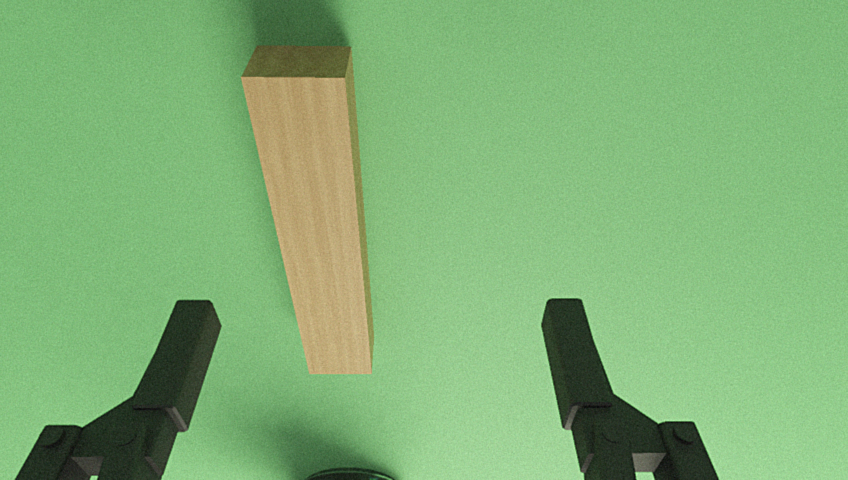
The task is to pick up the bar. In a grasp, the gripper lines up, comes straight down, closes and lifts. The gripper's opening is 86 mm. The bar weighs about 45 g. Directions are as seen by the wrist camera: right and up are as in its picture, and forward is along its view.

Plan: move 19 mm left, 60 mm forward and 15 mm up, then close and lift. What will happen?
It's held firmly, and lifts cleanly.
